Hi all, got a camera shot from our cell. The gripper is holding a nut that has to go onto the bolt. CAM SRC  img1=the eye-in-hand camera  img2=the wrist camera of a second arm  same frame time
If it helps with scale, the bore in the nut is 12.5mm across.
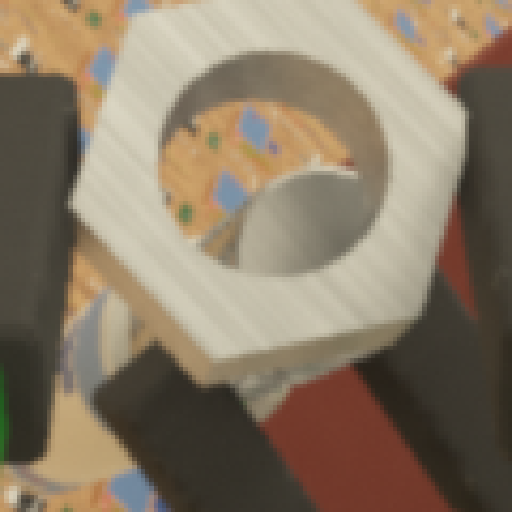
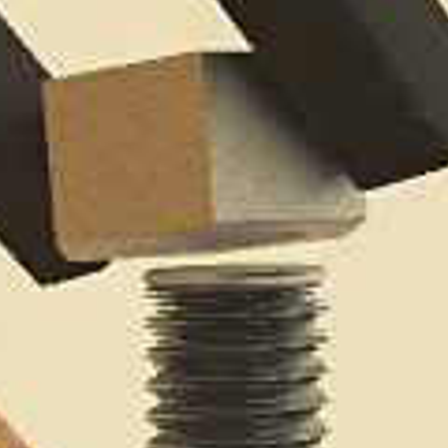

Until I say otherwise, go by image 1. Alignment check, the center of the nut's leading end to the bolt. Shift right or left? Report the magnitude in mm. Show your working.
Leading end at (256, 204), bolt at (329, 261)
Gap along the axis ≈ 1.4 mm
Pushed straight on, it lands at (251, 208)
Its miss has a component of 77.0 px left
Scale that way ≈ 16.63 px/mm
Offset = 77.0 / 16.63 = 4.6 mm
Final answer: right, 4.6 mm
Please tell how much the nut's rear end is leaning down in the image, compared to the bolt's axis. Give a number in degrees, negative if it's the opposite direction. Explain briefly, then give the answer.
Leading end at (256, 204)
10 mm back along its center line: (273, 163)
If it were straight, that would be at (297, 171)
The difference has a component of 7.9 px up in the image
At about 18.41 px/mm, that's 7.9 / 18.41 = 0.4 mm
Its rear end leans asin(0.4 / 10) = 2° that way, so its leading end points down in the image
Final answer: -2
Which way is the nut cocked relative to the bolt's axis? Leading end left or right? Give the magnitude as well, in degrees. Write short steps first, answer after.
Leading end at (256, 204)
10 mm back along its center line: (273, 163)
If it were straight, that would be at (297, 171)
The difference has a component of 23.2 px left
At about 18.31 px/mm, that's 23.2 / 18.31 = 1.3 mm
Its rear end leans asin(1.3 / 10) = 7° that way, so its leading end points right
Final answer: right, 7°
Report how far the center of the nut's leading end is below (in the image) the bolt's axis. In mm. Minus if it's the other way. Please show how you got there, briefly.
Leading end at (256, 204), bolt at (329, 261)
Gap along the axis ≈ 1.4 mm
Pushed straight on, it lands at (251, 208)
Its miss has a component of 50.8 px up in the image
Scale that way ≈ 16.87 px/mm
Offset = 50.8 / 16.87 = 3.0 mm
Final answer: -3.0
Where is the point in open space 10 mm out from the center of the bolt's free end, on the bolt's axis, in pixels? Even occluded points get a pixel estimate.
(375, 233)
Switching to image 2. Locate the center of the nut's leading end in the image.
(209, 242)
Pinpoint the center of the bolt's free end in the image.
(235, 268)
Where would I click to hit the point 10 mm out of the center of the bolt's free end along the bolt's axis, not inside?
(233, 101)
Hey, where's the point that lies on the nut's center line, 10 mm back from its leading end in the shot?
(197, 85)
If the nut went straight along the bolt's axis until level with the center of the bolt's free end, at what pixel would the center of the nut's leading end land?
(209, 264)
